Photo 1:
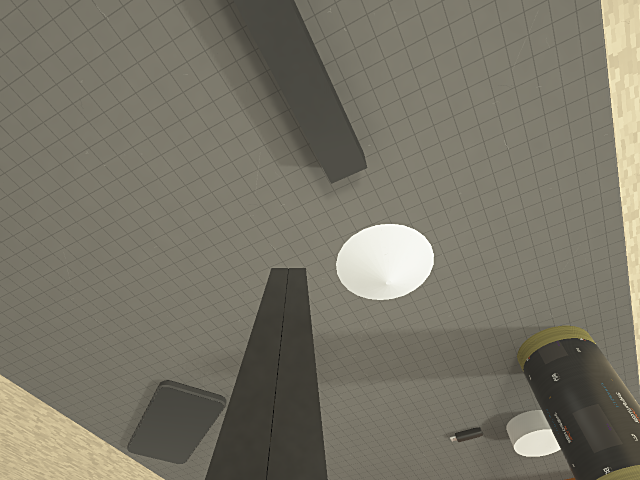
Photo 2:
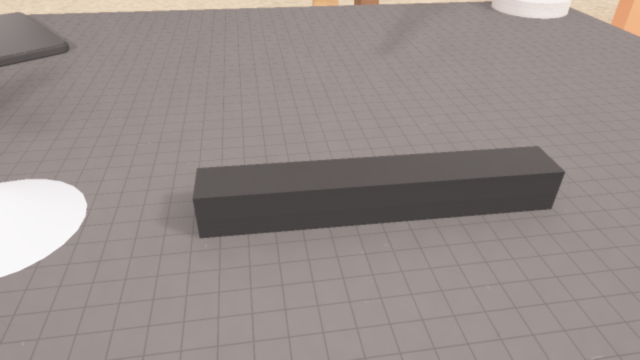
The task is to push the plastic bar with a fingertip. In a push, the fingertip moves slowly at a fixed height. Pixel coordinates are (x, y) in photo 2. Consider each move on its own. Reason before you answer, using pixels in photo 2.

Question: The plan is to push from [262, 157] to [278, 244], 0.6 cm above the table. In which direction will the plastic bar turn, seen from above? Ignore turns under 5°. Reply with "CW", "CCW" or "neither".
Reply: Center of mass: [379, 189]
Looking along the push, its line passes 5.5 cm right of the center of mass.
Pushing on the right turns it counterclockwise.
Answer: CCW

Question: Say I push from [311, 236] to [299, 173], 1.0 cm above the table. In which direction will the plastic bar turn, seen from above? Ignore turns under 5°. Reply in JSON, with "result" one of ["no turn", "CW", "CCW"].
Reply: Center of mass: [379, 189]
Looking along the push, its line passes 3.9 cm left of the center of mass.
Pushing on the left turns it clockwise.
Answer: {"result": "CW"}

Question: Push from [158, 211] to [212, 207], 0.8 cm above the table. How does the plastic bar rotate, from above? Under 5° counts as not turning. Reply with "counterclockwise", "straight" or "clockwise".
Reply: Center of mass: [379, 189]
The line of the push goes through the center of mass.
That leaves almost no lever to turn it.
Answer: straight
